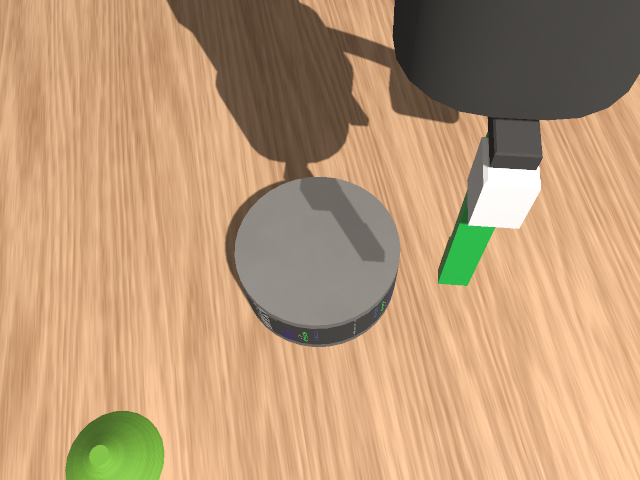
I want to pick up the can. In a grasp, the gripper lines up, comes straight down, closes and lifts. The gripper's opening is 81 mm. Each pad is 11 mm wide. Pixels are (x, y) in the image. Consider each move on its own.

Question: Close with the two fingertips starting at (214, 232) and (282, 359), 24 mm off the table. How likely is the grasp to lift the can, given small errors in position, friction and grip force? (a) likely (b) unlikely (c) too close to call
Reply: b

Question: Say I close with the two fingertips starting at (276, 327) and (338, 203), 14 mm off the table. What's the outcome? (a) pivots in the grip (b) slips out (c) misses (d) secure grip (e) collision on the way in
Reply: e
